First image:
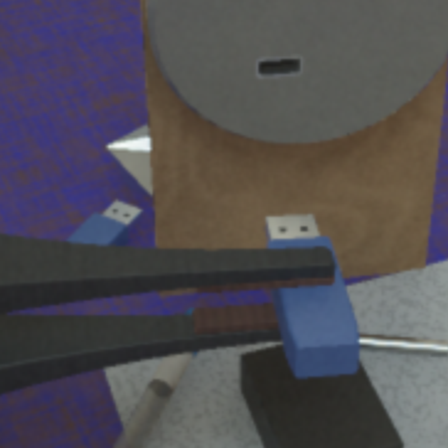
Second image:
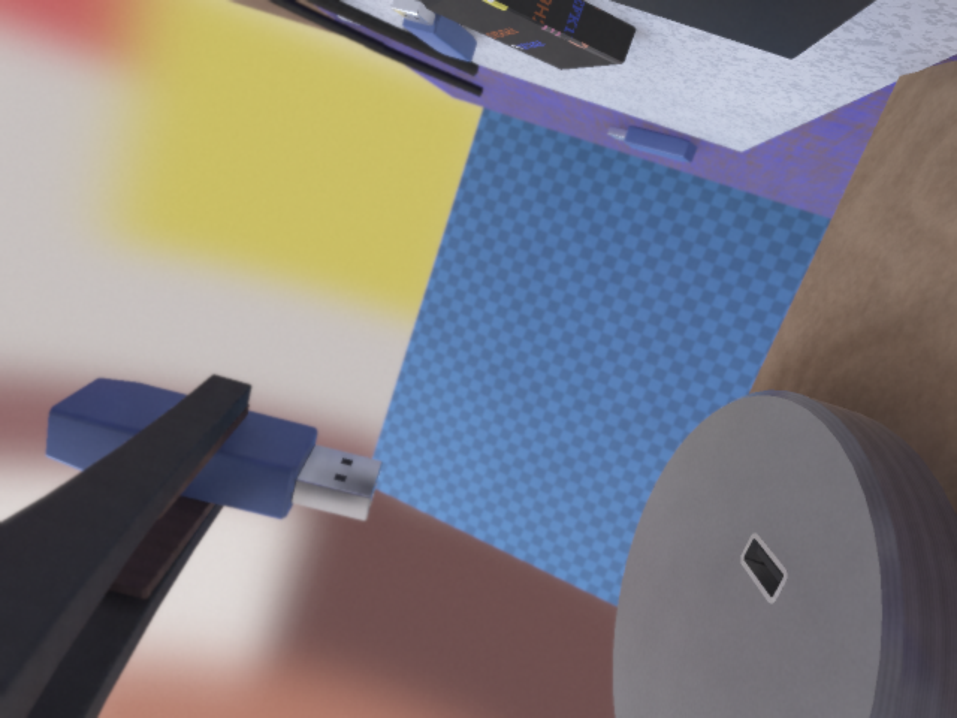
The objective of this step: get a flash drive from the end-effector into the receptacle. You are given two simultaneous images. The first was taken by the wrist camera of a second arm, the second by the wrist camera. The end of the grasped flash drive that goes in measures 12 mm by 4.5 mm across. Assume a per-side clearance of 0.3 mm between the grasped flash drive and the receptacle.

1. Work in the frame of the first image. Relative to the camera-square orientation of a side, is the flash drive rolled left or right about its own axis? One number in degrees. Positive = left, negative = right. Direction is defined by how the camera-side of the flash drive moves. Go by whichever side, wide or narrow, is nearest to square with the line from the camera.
-16

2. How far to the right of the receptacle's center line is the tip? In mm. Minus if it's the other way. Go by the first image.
-9

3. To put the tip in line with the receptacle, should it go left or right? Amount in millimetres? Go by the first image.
Right, 9 mm

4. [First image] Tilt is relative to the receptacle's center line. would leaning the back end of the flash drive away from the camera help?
yes

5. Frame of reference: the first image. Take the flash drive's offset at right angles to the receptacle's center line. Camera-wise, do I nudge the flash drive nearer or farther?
farther

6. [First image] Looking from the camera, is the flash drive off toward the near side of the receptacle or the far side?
Near side

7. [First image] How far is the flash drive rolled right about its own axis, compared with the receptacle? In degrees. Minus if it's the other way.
3

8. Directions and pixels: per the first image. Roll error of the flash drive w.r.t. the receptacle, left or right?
Right
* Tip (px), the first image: (288, 222)
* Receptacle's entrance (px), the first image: (279, 66)
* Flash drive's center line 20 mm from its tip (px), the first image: (303, 274)
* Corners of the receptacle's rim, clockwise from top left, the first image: (258, 61), (300, 58), (299, 72), (258, 75)
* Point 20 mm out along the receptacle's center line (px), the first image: (290, 103)
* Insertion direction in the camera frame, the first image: [-0.16, -0.55, 0.82]
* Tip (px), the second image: (374, 489)
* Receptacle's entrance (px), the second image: (762, 566)
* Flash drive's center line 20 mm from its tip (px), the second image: (254, 459)
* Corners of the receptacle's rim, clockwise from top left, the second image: (754, 537), (784, 575), (772, 599), (743, 558)
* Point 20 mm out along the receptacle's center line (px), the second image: (666, 537)
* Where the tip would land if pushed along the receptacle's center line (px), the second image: (781, 608)
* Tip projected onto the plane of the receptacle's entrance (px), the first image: (248, 63)

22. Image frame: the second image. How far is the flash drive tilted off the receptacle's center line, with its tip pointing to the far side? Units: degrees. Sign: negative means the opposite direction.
-1
